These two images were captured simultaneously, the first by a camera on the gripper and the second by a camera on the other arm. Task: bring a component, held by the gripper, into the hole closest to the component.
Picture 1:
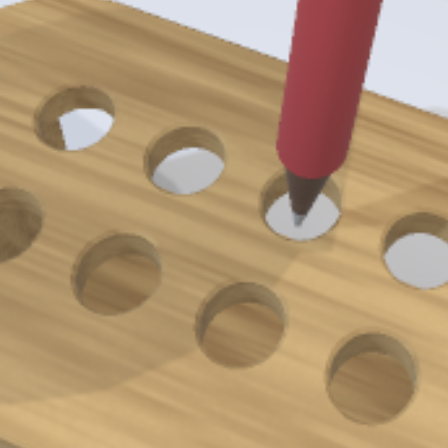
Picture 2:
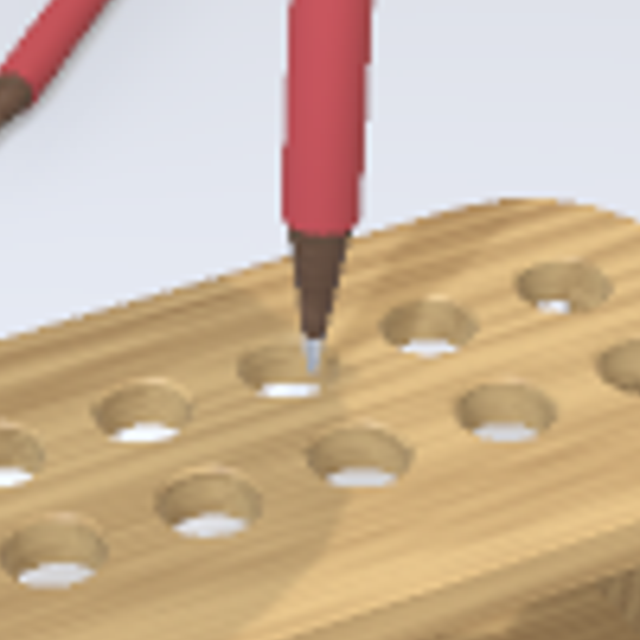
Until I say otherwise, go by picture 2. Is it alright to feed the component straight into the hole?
No. Swing the component's tail end 5° to the left and 4° nearer to the camera, pivoting on its bottom. Move the component 2.1 mm to the left and 2.5 mm further from the camera. Then guide it straight in.
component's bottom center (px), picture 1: [297, 224]
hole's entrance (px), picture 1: [302, 201]
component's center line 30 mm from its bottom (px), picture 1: [328, 61]
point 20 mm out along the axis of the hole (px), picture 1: [300, 95]
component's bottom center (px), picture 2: [312, 371]
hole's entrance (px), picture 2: [288, 365]
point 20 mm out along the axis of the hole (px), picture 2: [278, 175]
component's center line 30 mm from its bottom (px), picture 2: [327, 68]
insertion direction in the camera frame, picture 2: [0.08, 0.92, 0.40]
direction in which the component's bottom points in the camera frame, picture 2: [-0.01, 0.94, 0.34]
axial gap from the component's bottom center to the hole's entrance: 1.0 mm
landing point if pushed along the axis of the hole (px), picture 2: [312, 381]
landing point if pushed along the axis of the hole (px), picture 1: [297, 229]

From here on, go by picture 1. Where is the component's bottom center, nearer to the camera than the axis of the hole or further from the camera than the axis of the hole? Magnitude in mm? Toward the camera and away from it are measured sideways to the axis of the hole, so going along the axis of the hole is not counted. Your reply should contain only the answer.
nearer, 3.2 mm

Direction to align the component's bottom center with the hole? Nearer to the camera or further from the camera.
further

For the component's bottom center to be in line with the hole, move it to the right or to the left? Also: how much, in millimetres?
right, 0.6 mm

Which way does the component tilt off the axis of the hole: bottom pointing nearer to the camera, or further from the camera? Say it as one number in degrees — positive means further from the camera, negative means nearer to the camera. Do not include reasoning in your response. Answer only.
+1

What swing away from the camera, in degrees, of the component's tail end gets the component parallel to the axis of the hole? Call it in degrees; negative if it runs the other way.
+1
